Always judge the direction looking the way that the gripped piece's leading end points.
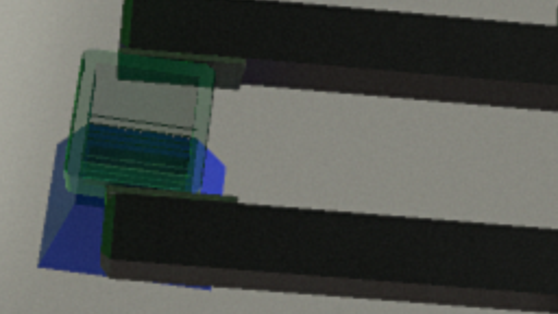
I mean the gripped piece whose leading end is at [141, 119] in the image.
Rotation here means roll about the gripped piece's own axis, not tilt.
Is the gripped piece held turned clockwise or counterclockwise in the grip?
counterclockwise
